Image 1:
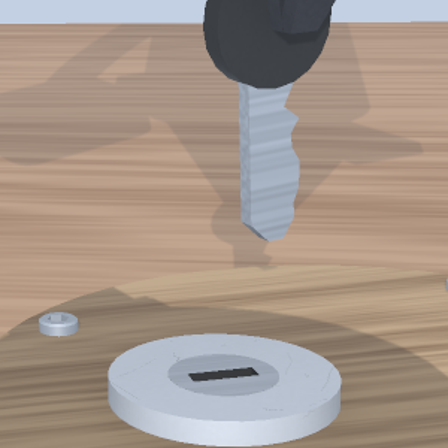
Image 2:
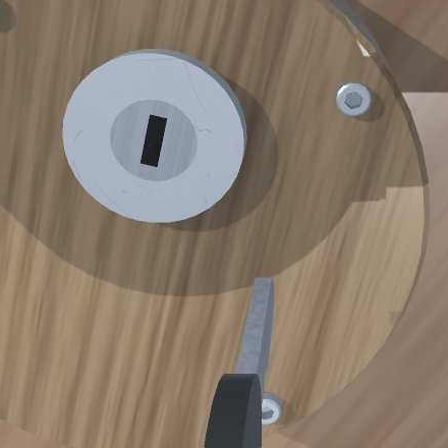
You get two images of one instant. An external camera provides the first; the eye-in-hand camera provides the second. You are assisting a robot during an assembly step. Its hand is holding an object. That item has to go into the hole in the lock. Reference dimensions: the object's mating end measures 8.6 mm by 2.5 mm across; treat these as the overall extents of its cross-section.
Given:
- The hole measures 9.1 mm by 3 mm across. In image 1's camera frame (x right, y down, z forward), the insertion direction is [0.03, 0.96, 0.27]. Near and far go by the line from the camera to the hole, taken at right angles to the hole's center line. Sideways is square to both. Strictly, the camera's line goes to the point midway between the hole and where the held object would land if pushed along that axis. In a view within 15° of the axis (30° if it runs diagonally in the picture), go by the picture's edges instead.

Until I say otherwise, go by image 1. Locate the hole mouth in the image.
[223, 374]
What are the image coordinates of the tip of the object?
[271, 237]
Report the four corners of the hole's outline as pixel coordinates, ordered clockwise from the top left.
[186, 373], [251, 367], [259, 375], [194, 382]
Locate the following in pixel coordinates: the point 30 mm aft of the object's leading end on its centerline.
[268, 37]
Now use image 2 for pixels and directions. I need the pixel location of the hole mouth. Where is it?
[153, 141]
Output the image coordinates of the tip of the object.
[266, 291]
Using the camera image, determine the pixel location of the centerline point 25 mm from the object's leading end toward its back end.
[244, 422]
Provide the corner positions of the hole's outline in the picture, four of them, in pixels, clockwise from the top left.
[149, 114], [167, 118], [157, 167], [140, 163]
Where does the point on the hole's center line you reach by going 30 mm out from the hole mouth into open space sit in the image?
[76, 237]
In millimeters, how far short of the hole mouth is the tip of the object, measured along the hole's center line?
10.4 mm
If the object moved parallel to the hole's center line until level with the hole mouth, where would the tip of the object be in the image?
[271, 253]
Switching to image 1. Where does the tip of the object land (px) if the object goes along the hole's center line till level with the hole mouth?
[269, 304]
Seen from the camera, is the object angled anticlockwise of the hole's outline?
Yes
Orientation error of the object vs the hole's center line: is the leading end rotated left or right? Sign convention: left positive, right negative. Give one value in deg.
-2
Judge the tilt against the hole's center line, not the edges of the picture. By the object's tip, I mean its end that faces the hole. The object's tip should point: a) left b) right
a
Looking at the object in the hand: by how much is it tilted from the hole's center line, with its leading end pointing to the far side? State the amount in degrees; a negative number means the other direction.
1
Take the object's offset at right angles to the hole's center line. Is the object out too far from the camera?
Yes
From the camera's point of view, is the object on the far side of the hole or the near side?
The far side
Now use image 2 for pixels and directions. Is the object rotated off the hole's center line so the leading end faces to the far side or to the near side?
Far side
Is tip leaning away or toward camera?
away
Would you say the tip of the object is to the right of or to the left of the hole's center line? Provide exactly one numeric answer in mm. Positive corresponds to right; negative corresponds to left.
26.2
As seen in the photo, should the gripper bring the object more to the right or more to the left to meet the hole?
It should bring it more to the left.
